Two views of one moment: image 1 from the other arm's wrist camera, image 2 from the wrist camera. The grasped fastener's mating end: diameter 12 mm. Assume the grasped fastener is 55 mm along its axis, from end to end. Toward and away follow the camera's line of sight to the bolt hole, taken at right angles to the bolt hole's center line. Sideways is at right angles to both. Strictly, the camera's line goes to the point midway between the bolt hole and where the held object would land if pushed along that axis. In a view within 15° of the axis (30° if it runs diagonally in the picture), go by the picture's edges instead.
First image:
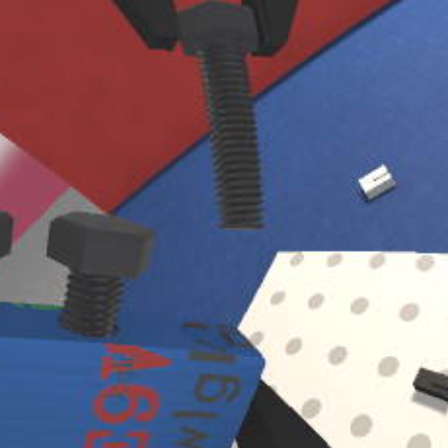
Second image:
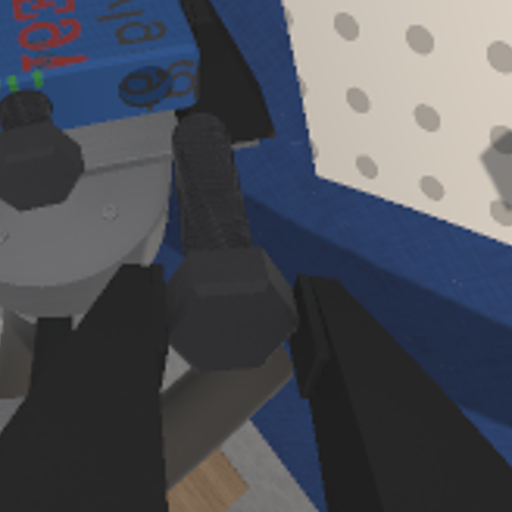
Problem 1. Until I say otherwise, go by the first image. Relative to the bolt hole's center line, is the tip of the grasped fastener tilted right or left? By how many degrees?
17° right
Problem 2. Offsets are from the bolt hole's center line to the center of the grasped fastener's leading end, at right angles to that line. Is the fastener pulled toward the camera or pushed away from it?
pushed
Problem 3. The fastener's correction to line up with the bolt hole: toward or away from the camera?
Toward
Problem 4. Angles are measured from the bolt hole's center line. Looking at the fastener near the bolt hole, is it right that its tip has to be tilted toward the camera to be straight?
No
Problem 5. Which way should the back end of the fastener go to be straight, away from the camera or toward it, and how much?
Toward the camera, 9 degrees.
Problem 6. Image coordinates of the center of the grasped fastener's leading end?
(241, 228)
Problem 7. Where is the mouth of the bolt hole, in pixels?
(207, 334)
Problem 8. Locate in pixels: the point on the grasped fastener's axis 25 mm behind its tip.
(232, 125)
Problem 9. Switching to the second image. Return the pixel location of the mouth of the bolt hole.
(146, 87)
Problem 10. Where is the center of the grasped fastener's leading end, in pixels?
(199, 136)
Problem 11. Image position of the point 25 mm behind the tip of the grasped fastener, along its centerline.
(211, 210)
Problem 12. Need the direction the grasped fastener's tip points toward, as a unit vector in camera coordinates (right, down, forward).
[-0.04, -0.73, 0.69]
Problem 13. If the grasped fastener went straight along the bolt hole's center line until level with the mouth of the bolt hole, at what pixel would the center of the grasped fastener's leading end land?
(171, 58)
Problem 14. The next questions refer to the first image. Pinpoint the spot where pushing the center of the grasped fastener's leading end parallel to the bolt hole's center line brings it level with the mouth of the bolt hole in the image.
(216, 322)
